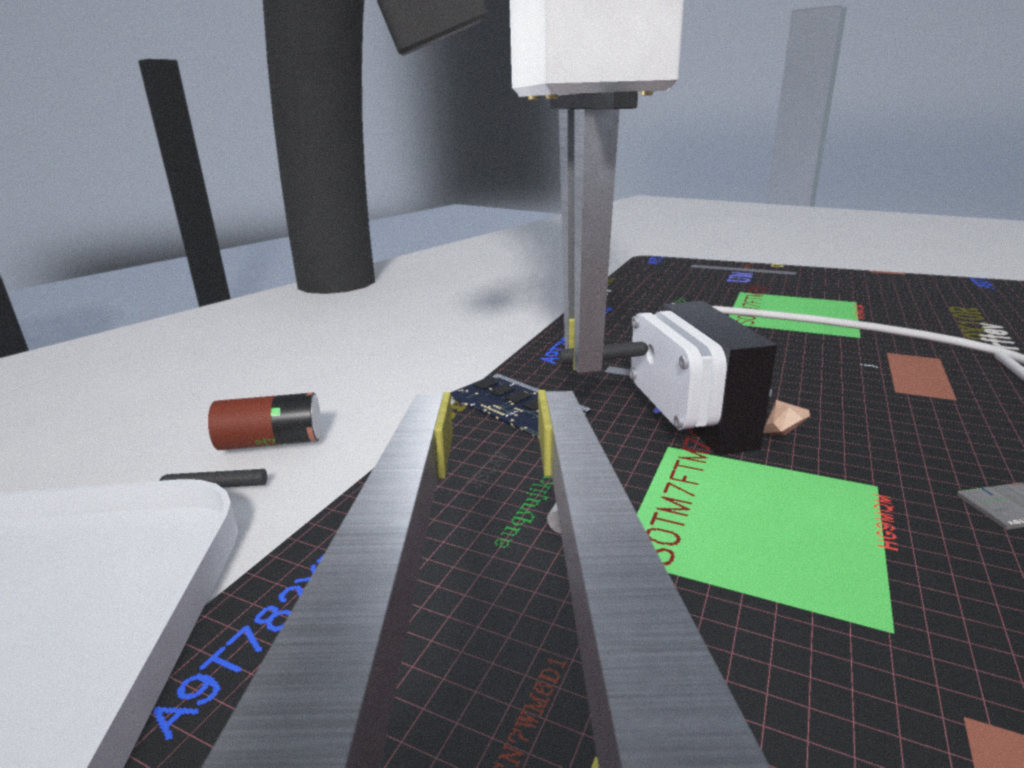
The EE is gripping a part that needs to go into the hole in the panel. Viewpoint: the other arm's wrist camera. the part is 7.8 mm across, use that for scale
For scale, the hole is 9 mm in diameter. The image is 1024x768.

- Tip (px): [647, 348]
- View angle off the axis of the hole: 68°

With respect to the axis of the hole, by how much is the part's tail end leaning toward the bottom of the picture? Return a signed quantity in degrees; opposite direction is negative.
0
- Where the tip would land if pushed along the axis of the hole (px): [647, 348]
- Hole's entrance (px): [650, 354]

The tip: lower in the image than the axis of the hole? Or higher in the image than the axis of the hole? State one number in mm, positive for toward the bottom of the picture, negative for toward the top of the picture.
-3.3

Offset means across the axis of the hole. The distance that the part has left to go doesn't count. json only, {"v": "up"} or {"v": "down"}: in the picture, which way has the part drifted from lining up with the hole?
{"v": "up"}
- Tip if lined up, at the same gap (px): [650, 354]

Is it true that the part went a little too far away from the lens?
Yes
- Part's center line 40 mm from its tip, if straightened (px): [574, 355]

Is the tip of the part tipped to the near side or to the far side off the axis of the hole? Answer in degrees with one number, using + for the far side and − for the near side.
0
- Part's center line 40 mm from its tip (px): [574, 355]
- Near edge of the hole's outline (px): [653, 353]
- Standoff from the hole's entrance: 0.1 mm
